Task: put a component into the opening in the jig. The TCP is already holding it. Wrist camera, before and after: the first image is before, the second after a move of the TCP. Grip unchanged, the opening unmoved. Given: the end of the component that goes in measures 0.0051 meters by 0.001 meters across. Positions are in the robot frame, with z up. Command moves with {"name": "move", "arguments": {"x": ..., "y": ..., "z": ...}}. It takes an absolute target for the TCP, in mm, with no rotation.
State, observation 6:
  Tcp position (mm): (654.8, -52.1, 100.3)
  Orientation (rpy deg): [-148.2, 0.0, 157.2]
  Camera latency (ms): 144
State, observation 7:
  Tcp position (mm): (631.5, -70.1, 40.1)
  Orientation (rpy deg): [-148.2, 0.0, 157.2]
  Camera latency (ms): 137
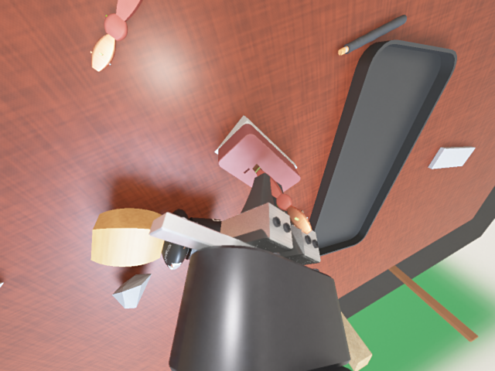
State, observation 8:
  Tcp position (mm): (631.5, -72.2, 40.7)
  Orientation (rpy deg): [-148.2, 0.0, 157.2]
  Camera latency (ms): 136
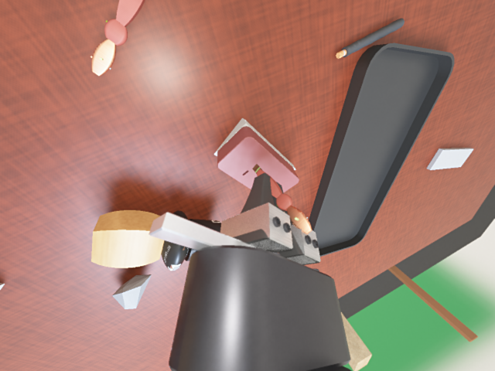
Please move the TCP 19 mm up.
{"name": "move", "arguments": {"x": 631.5, "y": -72.2, "z": 59.7}}

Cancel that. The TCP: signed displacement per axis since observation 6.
(-23.3, -20.1, -59.6)

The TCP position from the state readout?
(631.5, -72.2, 40.7)
